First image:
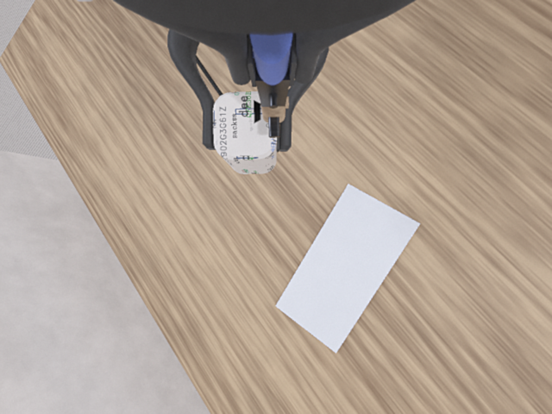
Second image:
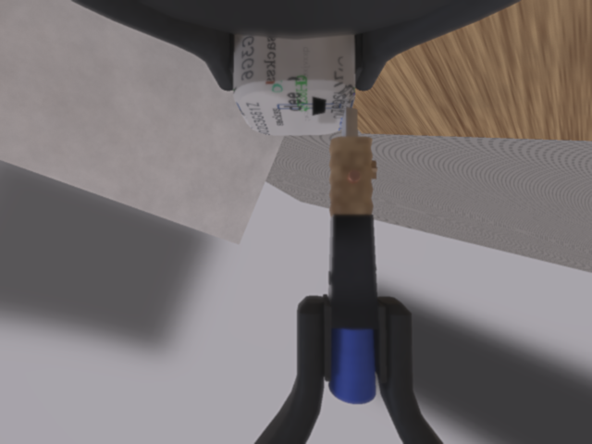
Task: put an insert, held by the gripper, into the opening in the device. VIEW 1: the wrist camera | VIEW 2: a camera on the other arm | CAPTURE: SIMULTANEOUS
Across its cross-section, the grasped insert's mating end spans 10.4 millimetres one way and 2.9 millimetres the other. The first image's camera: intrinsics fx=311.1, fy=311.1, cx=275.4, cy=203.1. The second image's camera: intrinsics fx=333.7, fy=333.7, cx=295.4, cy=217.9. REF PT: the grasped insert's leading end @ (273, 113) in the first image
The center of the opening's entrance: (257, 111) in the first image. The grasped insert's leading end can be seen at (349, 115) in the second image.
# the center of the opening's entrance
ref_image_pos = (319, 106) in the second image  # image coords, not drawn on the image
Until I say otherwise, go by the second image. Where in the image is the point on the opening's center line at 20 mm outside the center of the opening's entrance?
(319, 187)
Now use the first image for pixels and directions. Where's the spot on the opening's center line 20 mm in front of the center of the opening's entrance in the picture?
(254, 95)
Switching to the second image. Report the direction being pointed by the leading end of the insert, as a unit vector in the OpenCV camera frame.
[0.01, -1.00, 0.09]
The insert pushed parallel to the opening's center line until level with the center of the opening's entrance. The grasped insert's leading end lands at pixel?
(349, 108)
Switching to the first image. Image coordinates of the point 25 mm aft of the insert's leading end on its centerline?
(273, 92)
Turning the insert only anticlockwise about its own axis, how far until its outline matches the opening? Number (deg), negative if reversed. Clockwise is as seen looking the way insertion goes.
0
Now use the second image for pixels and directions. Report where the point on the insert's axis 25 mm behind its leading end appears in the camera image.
(350, 216)
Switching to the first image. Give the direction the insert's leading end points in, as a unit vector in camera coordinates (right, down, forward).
[0.00, 0.03, 1.00]
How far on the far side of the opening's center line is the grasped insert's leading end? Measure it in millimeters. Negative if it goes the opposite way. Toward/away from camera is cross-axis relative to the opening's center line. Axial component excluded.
-2
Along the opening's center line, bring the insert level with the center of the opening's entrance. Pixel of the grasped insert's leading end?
(273, 114)
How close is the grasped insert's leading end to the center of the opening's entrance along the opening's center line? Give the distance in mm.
2 mm
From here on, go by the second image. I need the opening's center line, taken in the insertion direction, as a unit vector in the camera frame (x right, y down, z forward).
[0.00, -1.00, 0.09]
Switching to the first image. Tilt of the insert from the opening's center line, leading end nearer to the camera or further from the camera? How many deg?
0°
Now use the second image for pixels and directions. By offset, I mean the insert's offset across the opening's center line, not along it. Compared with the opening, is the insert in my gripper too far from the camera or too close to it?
It's too far from the camera.
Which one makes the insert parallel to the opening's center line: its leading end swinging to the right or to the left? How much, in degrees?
0°
